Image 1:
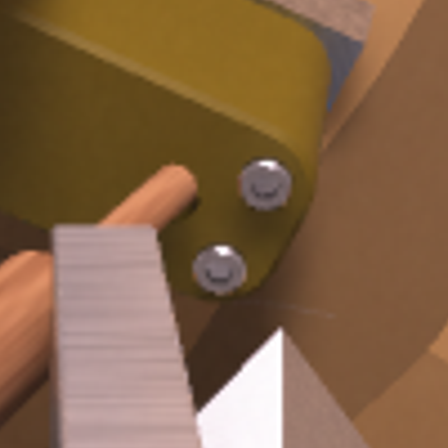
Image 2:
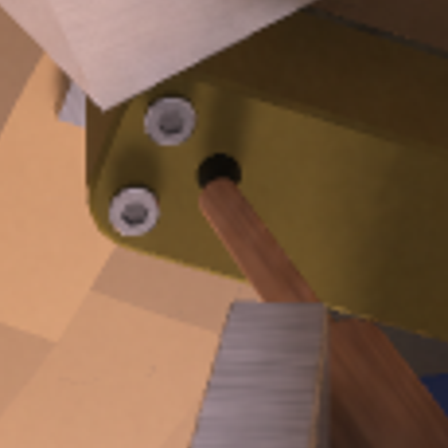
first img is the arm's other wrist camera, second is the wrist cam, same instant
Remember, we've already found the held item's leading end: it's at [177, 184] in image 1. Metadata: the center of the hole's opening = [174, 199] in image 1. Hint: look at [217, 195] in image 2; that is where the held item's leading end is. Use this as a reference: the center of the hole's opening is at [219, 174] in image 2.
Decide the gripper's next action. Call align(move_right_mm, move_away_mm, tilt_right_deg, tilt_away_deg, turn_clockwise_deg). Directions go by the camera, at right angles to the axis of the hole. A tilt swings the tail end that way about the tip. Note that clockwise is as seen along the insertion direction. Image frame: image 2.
align(0.5, -2.0, -15, -6, 0)
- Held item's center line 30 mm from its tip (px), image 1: [52, 296]
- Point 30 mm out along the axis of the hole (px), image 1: [136, 344]
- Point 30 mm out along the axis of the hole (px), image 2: [245, 328]
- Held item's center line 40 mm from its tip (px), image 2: [375, 422]
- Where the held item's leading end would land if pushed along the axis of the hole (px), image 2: [217, 192]
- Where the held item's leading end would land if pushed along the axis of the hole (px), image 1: [178, 181]
